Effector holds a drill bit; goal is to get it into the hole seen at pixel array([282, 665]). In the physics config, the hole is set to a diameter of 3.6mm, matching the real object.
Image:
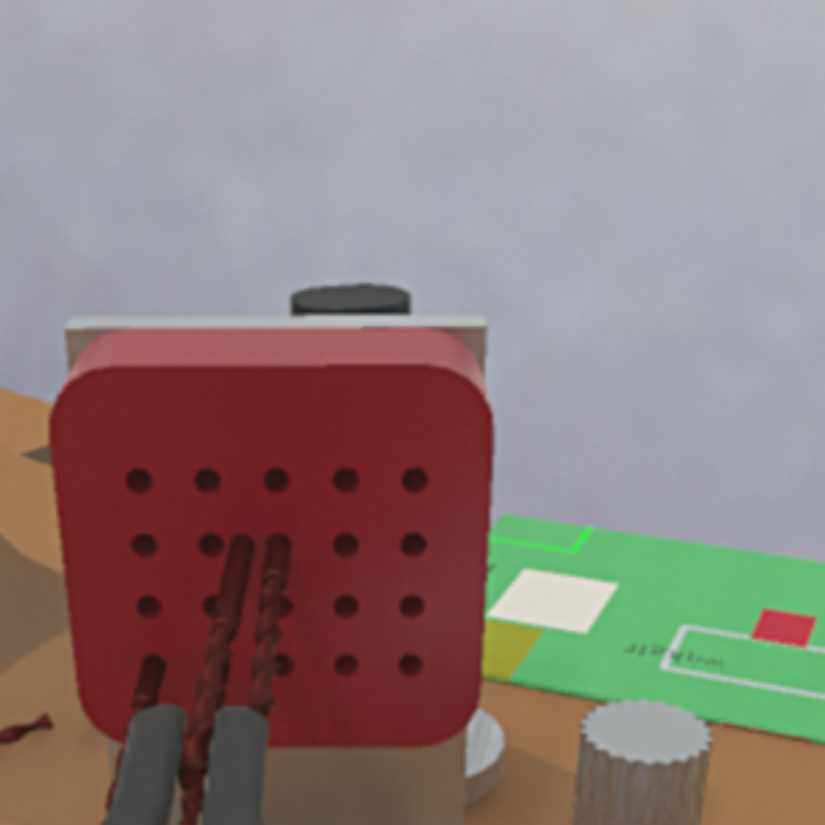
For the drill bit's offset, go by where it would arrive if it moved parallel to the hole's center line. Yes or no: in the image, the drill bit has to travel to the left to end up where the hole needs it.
No

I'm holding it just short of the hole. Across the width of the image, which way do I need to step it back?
To the right.

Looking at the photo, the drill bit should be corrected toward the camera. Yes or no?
No

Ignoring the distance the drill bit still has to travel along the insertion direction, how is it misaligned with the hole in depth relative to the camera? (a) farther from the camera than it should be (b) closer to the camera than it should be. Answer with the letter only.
b

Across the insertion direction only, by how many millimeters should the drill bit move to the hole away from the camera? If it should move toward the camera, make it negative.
+17.4 mm
